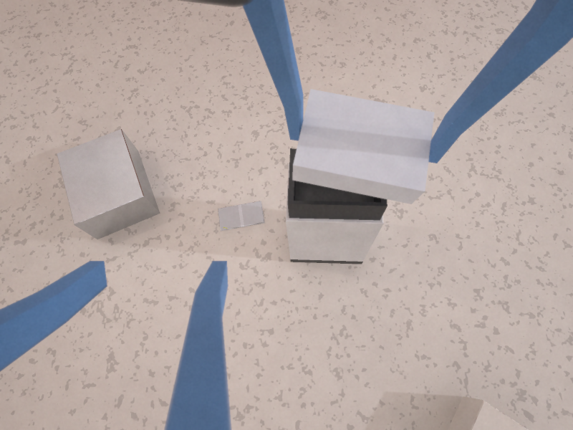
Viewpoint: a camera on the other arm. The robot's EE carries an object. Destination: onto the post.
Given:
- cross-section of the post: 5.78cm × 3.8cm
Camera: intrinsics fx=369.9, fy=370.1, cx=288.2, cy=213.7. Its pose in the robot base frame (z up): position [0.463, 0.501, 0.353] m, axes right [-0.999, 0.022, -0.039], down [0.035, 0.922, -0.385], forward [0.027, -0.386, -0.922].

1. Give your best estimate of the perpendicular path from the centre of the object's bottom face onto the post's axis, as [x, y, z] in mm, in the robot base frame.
[8.6, -3.1, 0.0]
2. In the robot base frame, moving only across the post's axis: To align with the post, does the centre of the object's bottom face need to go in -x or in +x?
+x
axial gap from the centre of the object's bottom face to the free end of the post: 27.6 mm
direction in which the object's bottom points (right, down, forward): [0.00, 0.28, 0.96]
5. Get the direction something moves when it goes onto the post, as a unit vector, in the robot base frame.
[0.00, 0.00, -1.00]
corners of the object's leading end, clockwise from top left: [308, 110], [420, 131], [411, 204], [292, 180]
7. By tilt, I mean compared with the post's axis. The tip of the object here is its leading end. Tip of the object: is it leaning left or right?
Left.
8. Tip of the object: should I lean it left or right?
Right.
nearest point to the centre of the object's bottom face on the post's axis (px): [341, 151]
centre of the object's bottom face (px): [357, 155]
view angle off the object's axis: 27°
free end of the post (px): [336, 176]
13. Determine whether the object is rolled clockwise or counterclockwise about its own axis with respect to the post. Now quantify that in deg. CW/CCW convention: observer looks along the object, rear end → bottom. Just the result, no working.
clockwise, 10°
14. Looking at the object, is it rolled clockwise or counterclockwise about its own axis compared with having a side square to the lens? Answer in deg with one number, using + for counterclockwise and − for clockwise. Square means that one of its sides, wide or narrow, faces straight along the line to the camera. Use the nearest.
12
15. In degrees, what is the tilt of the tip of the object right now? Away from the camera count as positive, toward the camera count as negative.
+6°
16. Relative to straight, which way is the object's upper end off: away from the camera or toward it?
Its upper end is off toward the camera.
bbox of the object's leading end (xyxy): [292, 110, 420, 204]
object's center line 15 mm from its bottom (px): [363, 142]
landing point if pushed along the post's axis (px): [351, 180]
